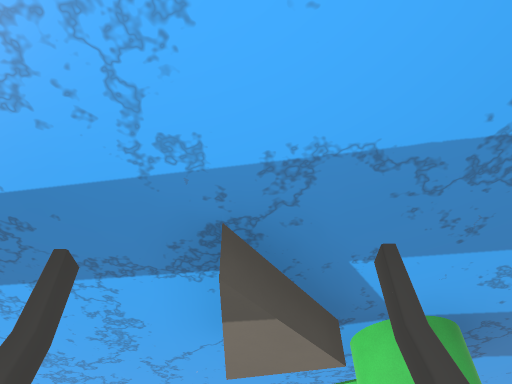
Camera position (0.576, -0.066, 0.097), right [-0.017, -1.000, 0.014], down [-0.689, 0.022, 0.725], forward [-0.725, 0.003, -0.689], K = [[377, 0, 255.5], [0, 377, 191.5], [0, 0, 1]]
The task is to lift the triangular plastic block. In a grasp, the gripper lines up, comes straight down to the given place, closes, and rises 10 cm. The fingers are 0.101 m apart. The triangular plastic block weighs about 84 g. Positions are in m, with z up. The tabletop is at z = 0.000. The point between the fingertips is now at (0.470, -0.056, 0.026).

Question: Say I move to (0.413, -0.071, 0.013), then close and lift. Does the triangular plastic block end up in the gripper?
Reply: Yes.

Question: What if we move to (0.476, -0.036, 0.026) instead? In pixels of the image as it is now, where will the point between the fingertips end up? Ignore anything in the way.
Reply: (164, 247)

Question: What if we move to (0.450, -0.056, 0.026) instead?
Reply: (229, 286)

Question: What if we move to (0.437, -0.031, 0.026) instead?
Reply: (171, 304)
